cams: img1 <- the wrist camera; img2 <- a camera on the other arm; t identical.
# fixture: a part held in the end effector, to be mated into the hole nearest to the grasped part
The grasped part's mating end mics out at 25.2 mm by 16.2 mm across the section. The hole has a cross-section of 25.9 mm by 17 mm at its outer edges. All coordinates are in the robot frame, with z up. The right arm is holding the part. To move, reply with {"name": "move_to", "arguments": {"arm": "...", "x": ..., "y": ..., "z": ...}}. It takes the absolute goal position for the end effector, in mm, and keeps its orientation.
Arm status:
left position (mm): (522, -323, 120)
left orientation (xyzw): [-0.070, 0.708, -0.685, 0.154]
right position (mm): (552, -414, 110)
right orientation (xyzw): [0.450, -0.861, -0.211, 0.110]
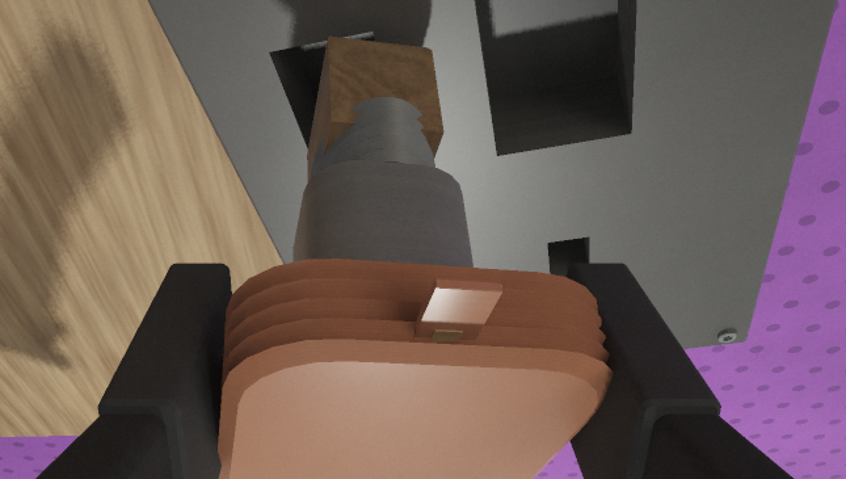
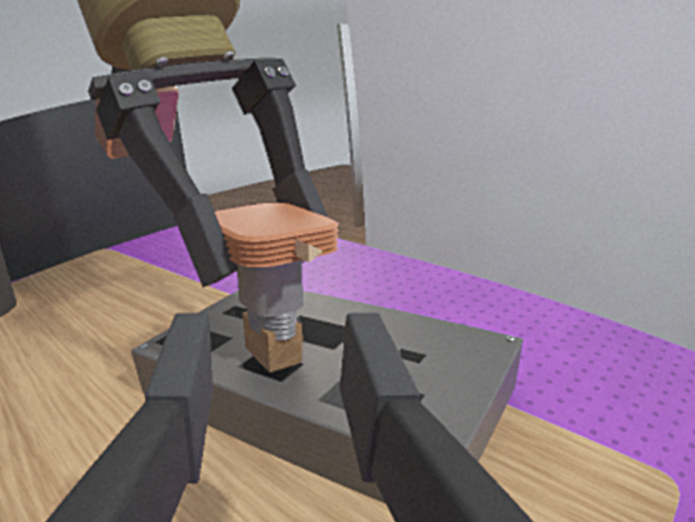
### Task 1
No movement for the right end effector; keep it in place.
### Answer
{"name": "move_to", "arguments": {"arm": "right", "x": 552, "y": -414, "z": 110}}
